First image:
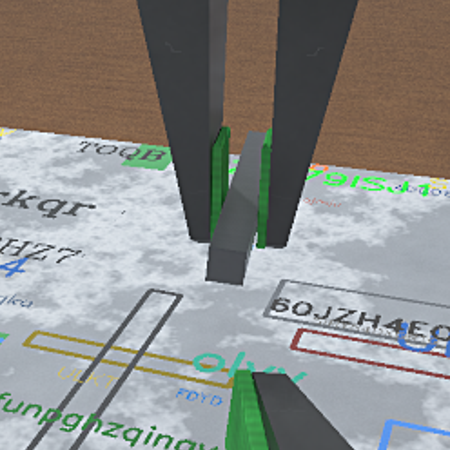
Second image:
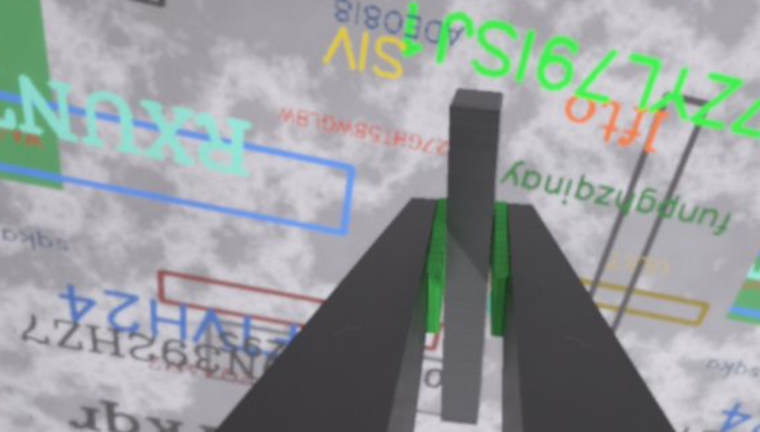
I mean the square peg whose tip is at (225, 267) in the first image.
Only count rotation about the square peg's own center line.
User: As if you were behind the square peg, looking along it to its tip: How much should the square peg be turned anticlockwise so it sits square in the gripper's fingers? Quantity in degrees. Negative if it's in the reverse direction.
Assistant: -5
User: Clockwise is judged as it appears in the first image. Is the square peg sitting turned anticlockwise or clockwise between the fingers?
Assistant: clockwise
